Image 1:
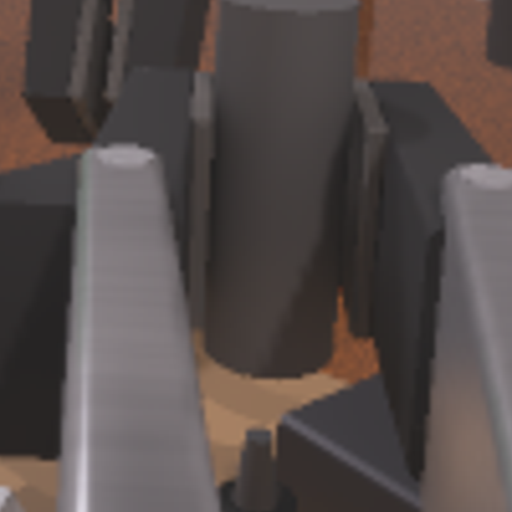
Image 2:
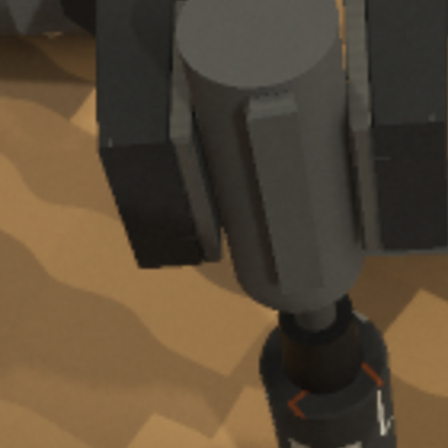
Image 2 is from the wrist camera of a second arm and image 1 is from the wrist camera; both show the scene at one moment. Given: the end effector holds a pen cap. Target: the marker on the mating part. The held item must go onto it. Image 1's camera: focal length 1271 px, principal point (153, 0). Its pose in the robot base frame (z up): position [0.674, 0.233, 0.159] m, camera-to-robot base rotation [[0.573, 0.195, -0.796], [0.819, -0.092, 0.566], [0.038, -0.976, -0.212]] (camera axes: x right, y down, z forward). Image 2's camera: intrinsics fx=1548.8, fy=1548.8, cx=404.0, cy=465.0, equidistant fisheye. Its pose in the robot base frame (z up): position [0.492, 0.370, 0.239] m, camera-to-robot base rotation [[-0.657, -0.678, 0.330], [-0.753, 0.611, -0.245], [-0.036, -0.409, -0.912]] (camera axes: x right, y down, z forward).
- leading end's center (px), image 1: (267, 347)
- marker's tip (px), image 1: (259, 434)
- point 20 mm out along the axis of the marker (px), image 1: (269, 270)
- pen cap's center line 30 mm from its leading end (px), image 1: (282, 94)
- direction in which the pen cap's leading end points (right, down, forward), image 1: [-0.04, 0.98, 0.21]
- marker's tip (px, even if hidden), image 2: (309, 278)
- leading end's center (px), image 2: (298, 257)
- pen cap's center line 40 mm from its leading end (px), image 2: (258, 30)
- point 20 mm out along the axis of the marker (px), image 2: (293, 184)
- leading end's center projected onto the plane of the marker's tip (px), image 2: (306, 298)
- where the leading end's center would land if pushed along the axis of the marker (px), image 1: (262, 422)

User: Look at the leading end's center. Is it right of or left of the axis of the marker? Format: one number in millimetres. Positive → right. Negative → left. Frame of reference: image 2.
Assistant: -1

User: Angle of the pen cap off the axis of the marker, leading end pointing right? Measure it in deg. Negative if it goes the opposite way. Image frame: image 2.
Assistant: 0

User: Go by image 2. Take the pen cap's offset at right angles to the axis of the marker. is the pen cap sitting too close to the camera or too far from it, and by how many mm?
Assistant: too close to the camera, 3 mm

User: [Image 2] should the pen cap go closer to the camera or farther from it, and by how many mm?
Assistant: farther from the camera, 3 mm

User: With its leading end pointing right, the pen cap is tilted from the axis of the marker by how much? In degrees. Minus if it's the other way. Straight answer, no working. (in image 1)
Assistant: 0
